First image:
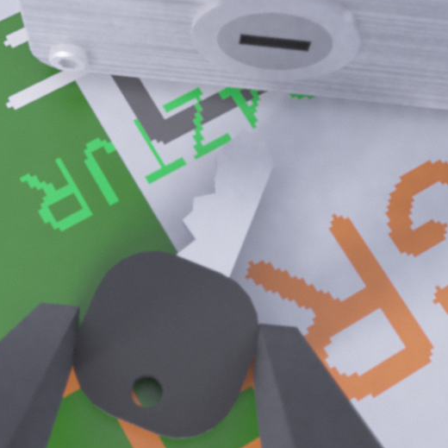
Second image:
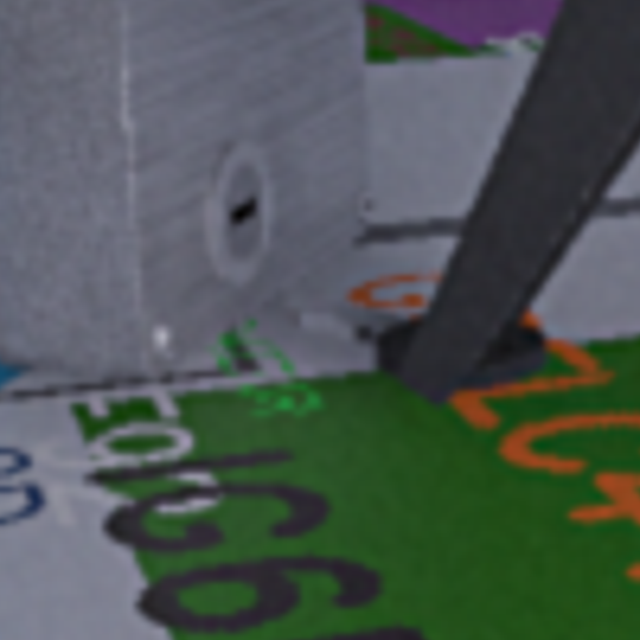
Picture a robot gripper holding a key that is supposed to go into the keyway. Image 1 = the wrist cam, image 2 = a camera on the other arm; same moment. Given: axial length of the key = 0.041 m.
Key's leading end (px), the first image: [251, 135]
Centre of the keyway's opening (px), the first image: [274, 42]
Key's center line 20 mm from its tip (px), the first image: [197, 269]
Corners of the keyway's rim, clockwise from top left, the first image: [240, 33], [311, 40], [308, 51], [238, 44]
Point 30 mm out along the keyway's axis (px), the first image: [258, 274]
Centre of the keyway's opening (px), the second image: [243, 211]
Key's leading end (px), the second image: [289, 307]
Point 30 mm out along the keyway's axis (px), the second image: [437, 222]
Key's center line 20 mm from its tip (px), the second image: [400, 334]
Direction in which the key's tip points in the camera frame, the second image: [-0.88, -0.12, 0.47]
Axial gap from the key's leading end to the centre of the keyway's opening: 7 mm
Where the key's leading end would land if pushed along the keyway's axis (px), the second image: [246, 304]
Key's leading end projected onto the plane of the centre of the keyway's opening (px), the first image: [255, 89]

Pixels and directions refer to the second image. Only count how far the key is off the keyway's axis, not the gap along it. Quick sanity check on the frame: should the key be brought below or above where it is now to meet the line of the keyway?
Above

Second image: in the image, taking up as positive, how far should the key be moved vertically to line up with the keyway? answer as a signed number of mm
+14 mm

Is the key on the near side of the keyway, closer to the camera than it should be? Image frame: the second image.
No

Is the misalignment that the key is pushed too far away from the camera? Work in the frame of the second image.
Yes

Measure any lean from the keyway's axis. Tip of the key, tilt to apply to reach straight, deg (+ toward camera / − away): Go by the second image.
15°

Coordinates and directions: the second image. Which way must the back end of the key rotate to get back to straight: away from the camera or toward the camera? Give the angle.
Away from the camera, 15°

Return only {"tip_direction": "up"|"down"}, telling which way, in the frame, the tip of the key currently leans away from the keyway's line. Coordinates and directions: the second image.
{"tip_direction": "up"}

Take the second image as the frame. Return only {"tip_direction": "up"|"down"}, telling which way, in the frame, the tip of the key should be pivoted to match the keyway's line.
{"tip_direction": "down"}

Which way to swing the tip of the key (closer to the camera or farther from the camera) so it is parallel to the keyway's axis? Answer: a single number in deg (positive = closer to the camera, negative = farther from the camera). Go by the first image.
-2

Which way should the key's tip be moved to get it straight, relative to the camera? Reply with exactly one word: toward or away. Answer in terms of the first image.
away
